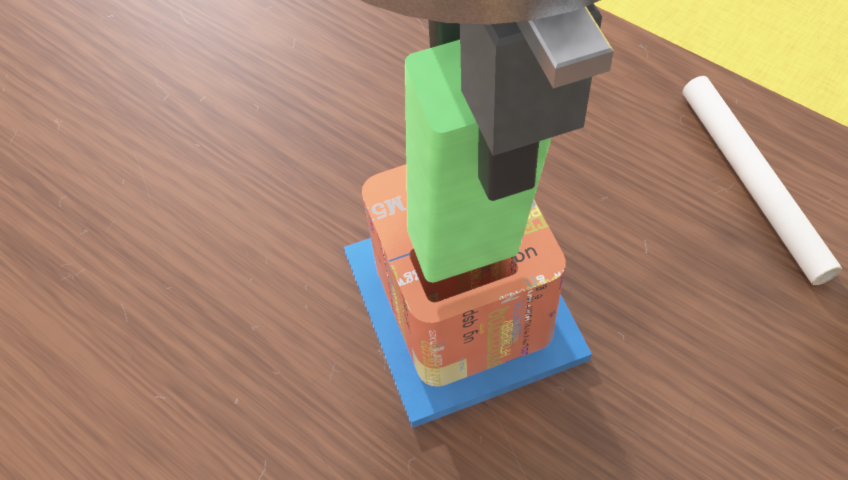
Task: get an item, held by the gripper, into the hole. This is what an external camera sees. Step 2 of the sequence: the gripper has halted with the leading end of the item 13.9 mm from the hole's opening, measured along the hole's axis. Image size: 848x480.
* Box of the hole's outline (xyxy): [406, 220, 521, 304]
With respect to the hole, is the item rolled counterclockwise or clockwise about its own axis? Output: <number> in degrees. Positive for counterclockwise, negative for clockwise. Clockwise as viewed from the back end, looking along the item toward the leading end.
-1
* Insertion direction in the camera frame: [0.05, 0.52, 0.85]
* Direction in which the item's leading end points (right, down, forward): [-0.01, 0.39, 0.92]
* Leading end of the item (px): [463, 239]
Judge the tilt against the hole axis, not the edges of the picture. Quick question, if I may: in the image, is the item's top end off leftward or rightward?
It is off 3° rightward.
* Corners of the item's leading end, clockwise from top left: [405, 224], [497, 195], [521, 253], [427, 284]
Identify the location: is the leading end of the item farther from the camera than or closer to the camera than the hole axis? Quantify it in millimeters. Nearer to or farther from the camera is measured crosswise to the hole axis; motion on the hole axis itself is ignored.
Farther, 1.0 mm
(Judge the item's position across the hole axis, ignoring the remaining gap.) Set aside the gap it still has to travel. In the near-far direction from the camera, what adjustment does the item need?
Move it nearer the camera.
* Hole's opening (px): [463, 261]
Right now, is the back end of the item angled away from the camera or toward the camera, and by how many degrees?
Toward the camera, 8 degrees
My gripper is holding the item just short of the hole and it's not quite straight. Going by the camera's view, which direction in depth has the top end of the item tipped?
Toward the camera
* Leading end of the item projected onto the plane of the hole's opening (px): [463, 259]
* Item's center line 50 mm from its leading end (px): [471, 173]
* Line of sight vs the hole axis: 30°
